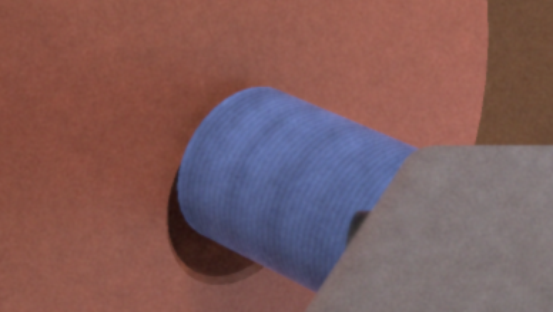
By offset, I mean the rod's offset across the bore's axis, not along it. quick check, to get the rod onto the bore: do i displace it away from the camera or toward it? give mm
away from the camera, 2 mm
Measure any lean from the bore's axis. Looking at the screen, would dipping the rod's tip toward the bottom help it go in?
Yes
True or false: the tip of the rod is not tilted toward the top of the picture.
False
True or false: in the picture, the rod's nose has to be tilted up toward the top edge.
False
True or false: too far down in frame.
False
